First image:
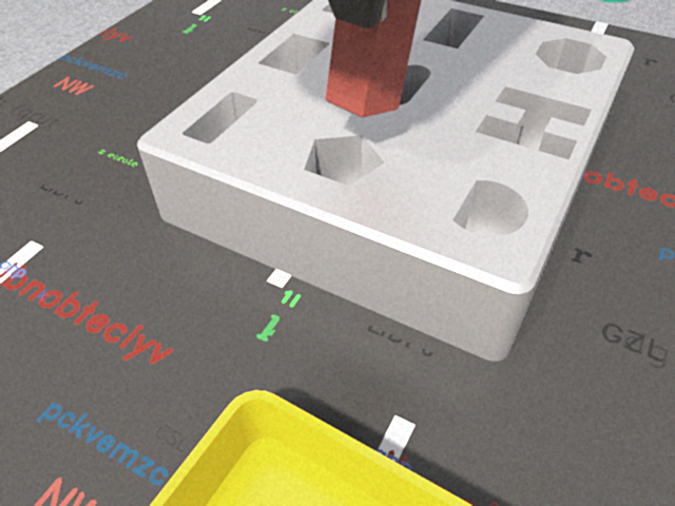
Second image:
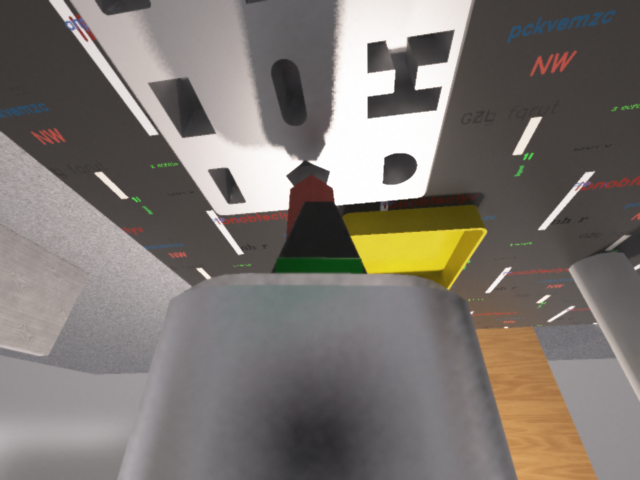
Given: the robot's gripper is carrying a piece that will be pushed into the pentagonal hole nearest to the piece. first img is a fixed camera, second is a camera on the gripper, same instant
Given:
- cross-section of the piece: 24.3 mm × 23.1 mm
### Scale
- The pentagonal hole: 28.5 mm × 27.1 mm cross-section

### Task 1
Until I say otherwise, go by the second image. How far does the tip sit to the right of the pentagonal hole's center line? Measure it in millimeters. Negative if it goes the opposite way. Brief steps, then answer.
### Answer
Tip at (311, 193), pentagonal hole at (309, 178)
Gap along the axis ≈ 19.8 mm
Pushed straight in, it lands at (312, 169)
Its miss has a component of 2.9 px to the right
Scale that way ≈ 1.62 px/mm
Offset = 2.9 / 1.62 = 1.8 mm
Final answer: 1.8

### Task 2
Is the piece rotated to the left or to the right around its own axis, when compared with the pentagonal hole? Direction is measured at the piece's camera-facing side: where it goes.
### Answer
Right

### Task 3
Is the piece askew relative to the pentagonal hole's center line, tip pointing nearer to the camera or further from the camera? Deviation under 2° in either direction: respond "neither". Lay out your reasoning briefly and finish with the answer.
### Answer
Tip at (311, 193)
10 mm back along its center line: (312, 204)
If it were straight, that would be at (311, 206)
The difference has a component of 2.4 px nearer to the camera
At about 1.22 px/mm, that's 2.4 / 1.22 = 2.0 mm
Its rear end leans asin(2.0 / 10) = 12° that way, so its tip points further from the camera
Final answer: Further

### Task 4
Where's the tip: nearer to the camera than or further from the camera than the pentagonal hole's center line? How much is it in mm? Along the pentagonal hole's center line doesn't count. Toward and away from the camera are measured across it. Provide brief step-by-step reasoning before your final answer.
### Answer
The second image: tip at (311, 193), pentagonal hole at (309, 178)
The first image: tip at (361, 101), pentagonal hole at (342, 157)
Let g be the gap along the axis, d the offset away from the second image's camera, and s the offset to the right in the second image
s ≈ 1.8 mm
In the second image it looks 8.0 mm out along the axis: 0.69 g + 0.72 d - 0.01 s = 8.0
In the first image it looks 18.6 mm out along the axis: 0.78 g - 0.48 d - 0.4 s = 18.6
Solving: g = 19.9 mm, d = -7.9 mm
Final answer: Nearer, 7.9 mm

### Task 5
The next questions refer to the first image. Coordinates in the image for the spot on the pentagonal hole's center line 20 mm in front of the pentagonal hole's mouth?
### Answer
(342, 109)

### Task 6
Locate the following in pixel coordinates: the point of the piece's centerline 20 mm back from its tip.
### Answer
(371, 42)

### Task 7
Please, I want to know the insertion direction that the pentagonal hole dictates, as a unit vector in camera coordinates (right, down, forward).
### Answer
[0.01, 0.67, 0.74]

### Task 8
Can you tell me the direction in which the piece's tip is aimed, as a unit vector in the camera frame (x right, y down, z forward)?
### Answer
[-0.13, 0.76, 0.64]

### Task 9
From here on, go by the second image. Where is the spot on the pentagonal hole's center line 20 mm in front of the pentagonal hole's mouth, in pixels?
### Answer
(308, 202)

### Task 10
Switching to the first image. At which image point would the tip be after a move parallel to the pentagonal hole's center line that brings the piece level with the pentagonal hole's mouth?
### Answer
(360, 148)
